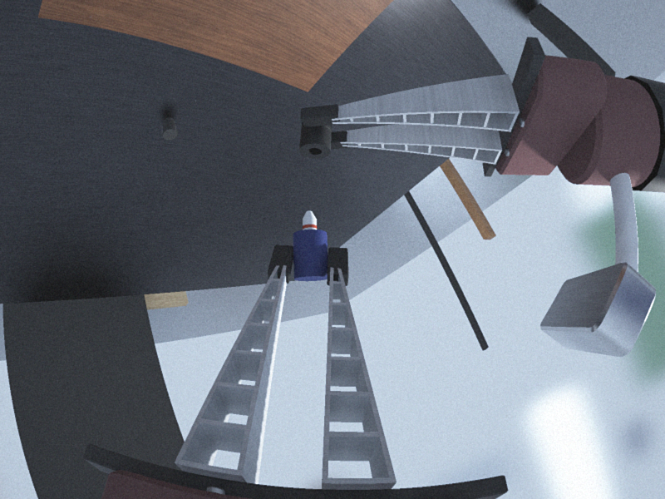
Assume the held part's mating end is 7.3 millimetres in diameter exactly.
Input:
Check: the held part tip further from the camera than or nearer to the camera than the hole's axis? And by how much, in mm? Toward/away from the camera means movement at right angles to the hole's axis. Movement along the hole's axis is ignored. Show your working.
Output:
Tip at [309, 211], hole at [314, 151]
Gap along the axis ≈ 40.2 mm
Pushed straight in, it lands at [313, 145]
Its miss has a component of 5.7 px nearer to the camera
Scale that way ≈ 0.84 px/mm
Offset = 5.7 / 0.84 = 6.8 mm
So: nearer, 6.8 mm
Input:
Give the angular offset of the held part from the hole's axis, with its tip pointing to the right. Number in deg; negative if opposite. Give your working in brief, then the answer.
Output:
Tip at [309, 211]
30 mm back along its center line: [311, 267]
If it were straight, that would be at [305, 267]
The difference has a component of 5.3 px to the right
At about 1.97 px/mm, that's 5.3 / 1.97 = 2.7 mm
Its rear end leans asin(2.7 / 30) = 5° that way, so its tip points to the left
So: -5
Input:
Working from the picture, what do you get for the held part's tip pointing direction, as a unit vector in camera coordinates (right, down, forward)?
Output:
[-0.05, -0.97, 0.22]
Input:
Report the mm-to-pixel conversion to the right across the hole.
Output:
1.7
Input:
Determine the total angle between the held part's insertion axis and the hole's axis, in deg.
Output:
5°
